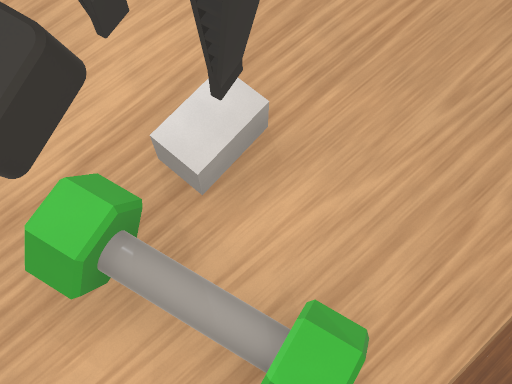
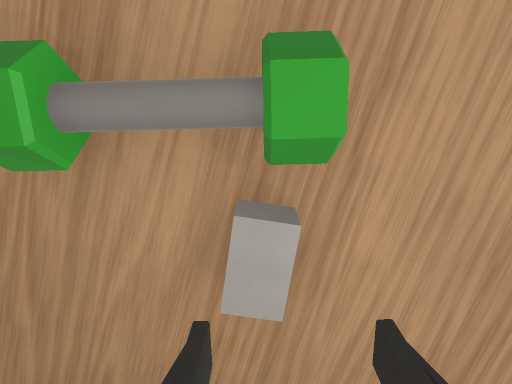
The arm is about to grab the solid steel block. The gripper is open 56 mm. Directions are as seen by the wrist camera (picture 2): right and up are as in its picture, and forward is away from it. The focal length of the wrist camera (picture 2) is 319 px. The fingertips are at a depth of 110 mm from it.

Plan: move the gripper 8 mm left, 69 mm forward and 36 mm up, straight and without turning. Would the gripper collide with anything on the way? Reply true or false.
false
